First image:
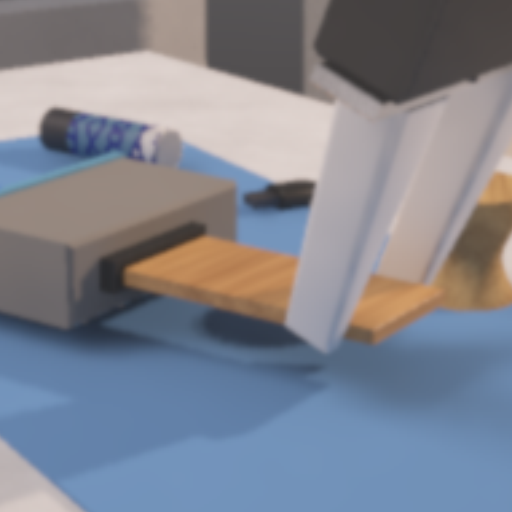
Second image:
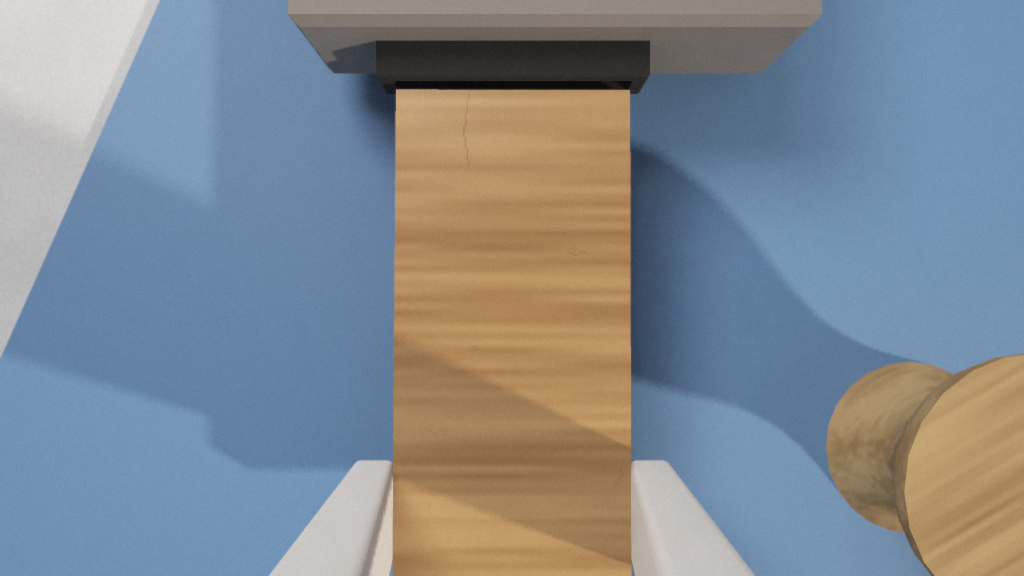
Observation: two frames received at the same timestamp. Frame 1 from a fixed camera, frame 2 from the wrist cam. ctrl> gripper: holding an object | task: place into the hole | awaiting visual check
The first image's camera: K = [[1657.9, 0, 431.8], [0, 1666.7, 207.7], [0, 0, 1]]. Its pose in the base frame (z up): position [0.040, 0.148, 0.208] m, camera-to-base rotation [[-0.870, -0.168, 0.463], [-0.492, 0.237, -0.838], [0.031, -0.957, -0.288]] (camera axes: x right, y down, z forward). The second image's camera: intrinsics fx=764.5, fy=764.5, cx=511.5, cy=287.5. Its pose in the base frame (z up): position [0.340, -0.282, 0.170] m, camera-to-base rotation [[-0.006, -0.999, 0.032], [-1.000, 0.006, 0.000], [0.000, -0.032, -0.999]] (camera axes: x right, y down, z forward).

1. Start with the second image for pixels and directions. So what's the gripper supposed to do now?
It's lined up and straight, so slide it straight in.
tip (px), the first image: (165, 259)
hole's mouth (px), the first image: (162, 258)
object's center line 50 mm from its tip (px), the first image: (285, 287)
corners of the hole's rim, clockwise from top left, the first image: (119, 267), (202, 234), (202, 250), (120, 284)
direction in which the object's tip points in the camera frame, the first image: [-0.87, -0.17, 0.47]
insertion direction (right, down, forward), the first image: [-0.87, -0.17, 0.47]
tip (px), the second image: (512, 92)
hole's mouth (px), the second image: (512, 85)
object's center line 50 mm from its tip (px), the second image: (512, 353)
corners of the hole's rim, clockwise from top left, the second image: (393, 81), (632, 81), (627, 90), (398, 90)
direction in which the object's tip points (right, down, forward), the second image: [0.00, -1.00, 0.03]
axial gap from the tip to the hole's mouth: 1.3 mm
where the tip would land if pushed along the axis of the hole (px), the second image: (512, 86)
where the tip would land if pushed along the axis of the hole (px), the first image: (162, 258)
